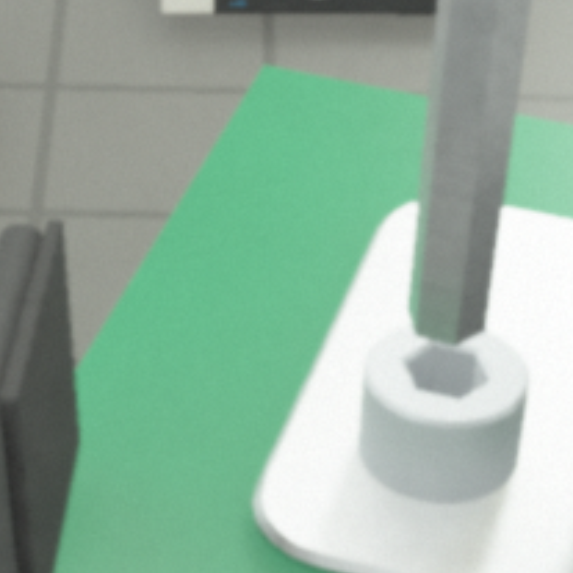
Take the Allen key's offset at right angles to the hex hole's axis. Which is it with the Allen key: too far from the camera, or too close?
Too close to the camera, 7.9 mm.
